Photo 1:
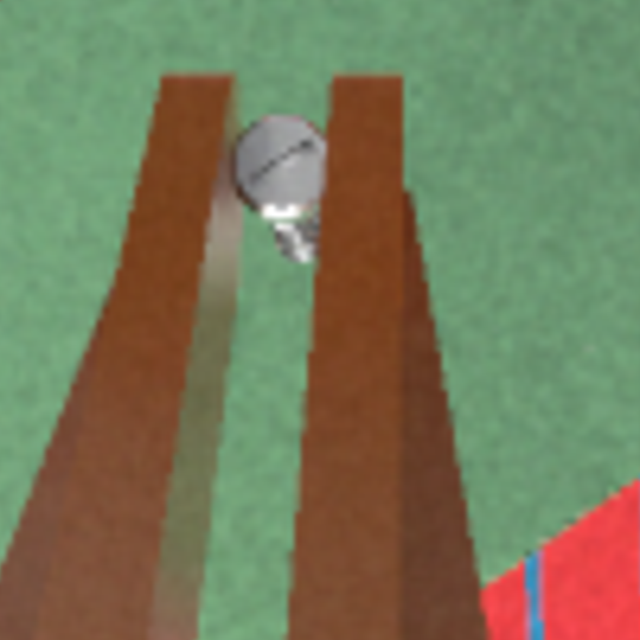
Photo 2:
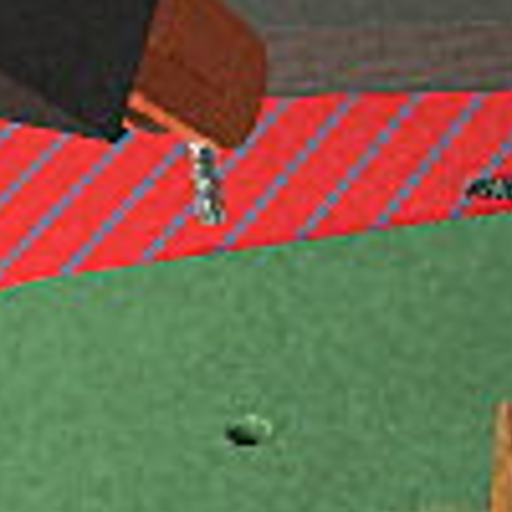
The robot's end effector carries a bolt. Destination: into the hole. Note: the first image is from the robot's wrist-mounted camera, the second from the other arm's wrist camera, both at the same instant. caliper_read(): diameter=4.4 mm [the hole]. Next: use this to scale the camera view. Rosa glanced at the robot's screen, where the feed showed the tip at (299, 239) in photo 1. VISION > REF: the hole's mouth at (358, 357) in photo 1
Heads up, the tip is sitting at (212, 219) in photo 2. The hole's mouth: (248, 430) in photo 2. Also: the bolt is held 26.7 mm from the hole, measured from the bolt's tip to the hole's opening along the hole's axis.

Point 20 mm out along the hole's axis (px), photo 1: (358, 310)
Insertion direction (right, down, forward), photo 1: [-0.03, 0.21, 0.98]
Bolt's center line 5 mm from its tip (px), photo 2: (207, 181)
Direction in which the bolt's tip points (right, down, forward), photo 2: [0.09, 0.77, 0.63]
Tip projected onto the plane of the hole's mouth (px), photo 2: (234, 407)
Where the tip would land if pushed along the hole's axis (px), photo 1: (308, 312)
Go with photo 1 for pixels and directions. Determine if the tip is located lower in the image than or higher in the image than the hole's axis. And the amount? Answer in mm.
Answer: 3 mm higher
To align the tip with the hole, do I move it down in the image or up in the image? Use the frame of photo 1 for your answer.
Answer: Down
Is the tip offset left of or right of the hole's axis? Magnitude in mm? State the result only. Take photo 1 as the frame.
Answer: 4 mm left
